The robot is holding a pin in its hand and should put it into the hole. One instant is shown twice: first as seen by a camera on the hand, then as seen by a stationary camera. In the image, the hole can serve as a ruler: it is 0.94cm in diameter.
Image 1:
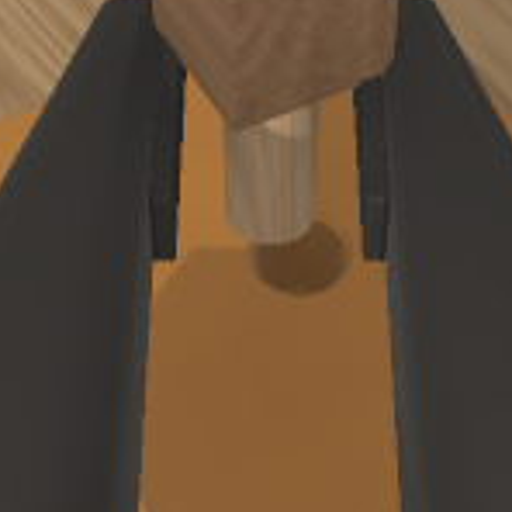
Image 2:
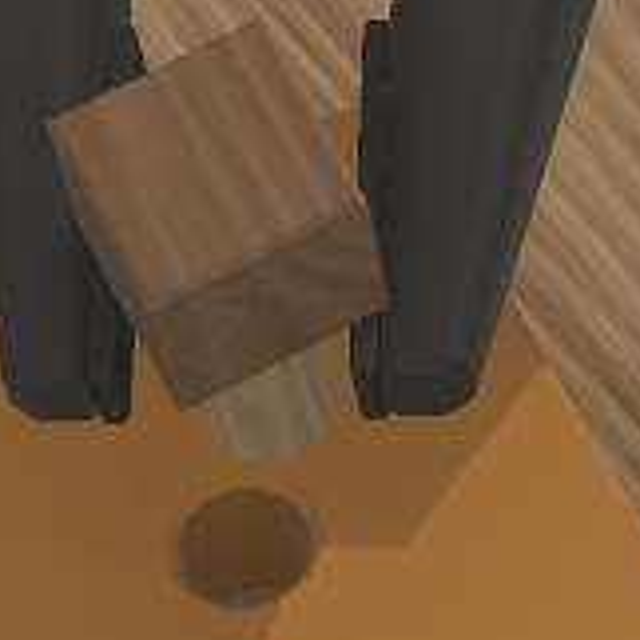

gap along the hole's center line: 12 mm
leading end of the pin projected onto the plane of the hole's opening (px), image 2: [287, 497]
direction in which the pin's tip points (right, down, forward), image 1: [0.00, 0.74, 0.67]
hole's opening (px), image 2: [243, 541]
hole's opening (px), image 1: [300, 251]
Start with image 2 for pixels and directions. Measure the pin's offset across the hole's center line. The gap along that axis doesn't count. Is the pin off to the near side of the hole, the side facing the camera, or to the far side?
far
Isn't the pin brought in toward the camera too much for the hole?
No
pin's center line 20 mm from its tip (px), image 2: [235, 271]
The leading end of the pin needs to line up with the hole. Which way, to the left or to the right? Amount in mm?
3 mm left
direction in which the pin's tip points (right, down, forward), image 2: [0.04, 0.50, 0.87]
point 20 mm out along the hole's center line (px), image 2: [215, 386]
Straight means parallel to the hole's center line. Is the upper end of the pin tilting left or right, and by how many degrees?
Left, 2.4 degrees
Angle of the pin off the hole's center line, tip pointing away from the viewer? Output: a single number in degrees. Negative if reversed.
6.4
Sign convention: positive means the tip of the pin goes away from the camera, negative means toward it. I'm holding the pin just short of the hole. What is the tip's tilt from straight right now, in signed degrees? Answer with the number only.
6.4
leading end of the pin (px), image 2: [271, 403]
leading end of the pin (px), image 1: [271, 209]
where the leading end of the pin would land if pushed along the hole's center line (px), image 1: [273, 280]
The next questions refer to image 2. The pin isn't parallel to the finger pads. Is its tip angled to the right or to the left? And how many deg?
0.0°
